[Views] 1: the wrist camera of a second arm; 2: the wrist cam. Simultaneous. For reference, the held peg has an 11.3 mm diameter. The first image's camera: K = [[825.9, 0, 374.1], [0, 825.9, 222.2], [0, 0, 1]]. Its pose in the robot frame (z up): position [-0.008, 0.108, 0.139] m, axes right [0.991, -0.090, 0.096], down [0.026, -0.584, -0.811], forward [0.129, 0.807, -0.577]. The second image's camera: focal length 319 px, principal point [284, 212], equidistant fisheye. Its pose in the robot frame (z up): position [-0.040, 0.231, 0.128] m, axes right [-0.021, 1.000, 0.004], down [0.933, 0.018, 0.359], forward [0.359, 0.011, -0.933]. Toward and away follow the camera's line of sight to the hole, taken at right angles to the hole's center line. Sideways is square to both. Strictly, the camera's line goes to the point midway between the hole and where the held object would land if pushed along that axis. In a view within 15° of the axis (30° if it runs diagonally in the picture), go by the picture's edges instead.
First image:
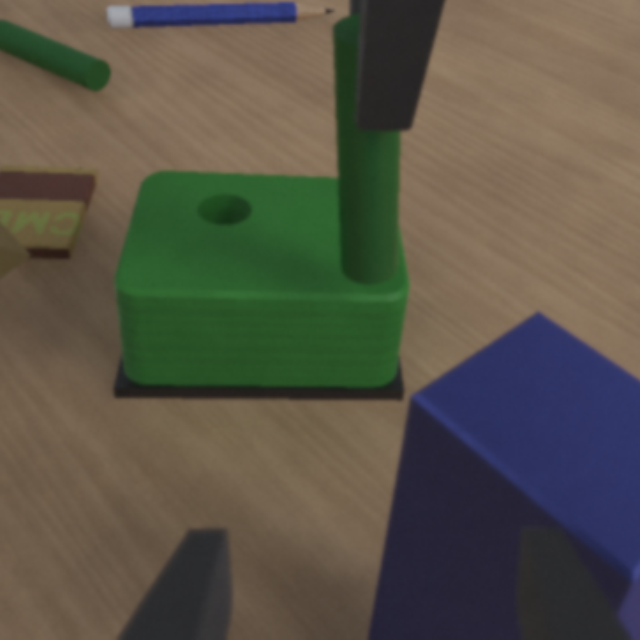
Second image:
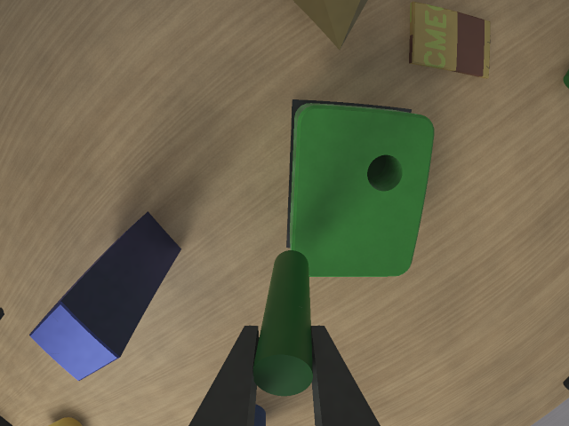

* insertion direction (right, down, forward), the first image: [-0.10, 0.81, 0.58]
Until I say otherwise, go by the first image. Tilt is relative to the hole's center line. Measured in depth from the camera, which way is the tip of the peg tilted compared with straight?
Away from the camera
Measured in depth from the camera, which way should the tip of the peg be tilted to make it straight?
Toward the camera
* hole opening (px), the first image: [224, 209]
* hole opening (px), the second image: [385, 173]
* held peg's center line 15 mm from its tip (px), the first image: [368, 205]
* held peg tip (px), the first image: [369, 265]
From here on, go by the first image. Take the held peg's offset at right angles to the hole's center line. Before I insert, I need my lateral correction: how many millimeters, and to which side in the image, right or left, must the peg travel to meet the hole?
31.0 mm, left
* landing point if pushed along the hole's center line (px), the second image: [290, 253]
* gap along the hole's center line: 8.6 mm
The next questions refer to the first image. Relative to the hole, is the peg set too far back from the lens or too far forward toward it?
Too far forward toward the lens, 29.1 mm.
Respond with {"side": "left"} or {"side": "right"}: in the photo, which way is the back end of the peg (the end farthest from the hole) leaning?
{"side": "left"}
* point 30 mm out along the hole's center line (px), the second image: [421, 203]
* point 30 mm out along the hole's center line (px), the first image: [223, 90]
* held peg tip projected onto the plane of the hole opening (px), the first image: [365, 298]
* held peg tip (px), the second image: [291, 266]
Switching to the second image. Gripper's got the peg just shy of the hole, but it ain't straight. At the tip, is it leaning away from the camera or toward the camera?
Away
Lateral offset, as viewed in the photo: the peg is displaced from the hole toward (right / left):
Left
